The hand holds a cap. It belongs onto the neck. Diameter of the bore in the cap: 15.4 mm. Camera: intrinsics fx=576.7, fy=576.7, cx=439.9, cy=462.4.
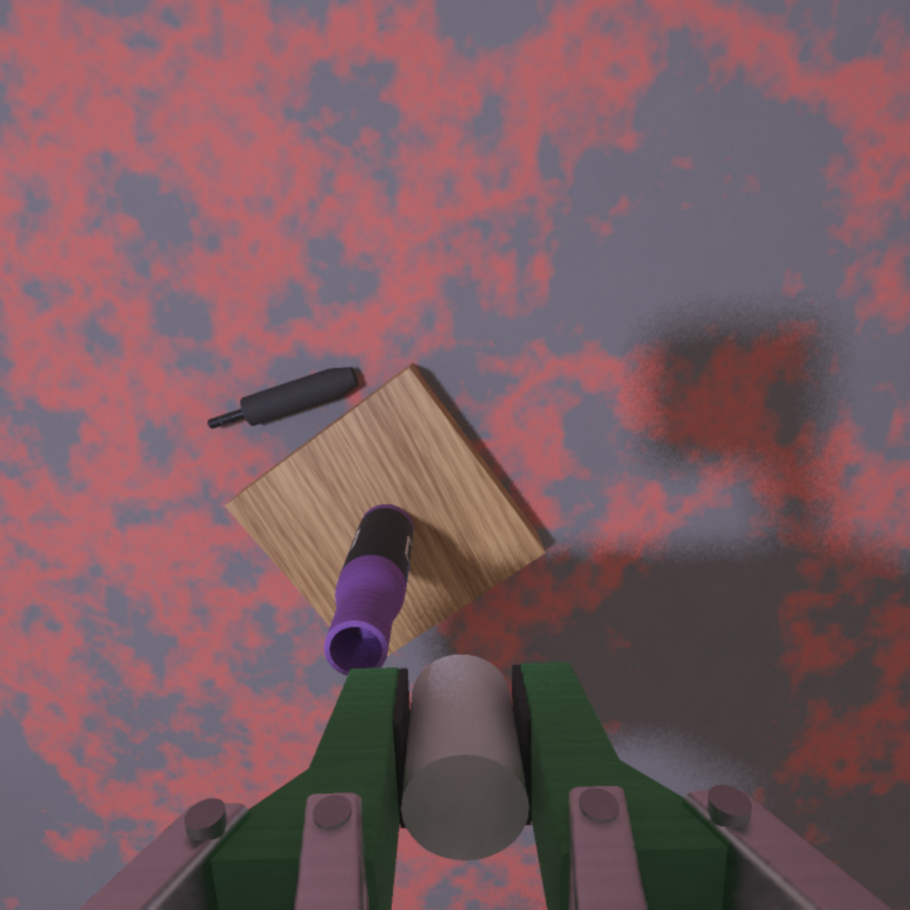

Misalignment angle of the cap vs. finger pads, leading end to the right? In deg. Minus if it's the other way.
0
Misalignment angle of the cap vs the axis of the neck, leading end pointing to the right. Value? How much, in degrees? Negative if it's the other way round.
0
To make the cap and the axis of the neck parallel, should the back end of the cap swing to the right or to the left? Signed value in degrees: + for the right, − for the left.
0
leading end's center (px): (460, 697)
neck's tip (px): (355, 650)
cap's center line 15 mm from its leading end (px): (463, 755)
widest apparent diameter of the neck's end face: 64 px
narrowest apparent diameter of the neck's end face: 56 px
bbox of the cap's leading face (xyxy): [412, 653, 509, 739]
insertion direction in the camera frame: [0.00, -0.26, 0.97]
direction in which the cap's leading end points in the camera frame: [0.01, -0.23, 0.97]
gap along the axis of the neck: 14 mm
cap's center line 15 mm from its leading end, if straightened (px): (463, 757)
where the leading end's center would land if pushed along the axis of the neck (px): (458, 654)
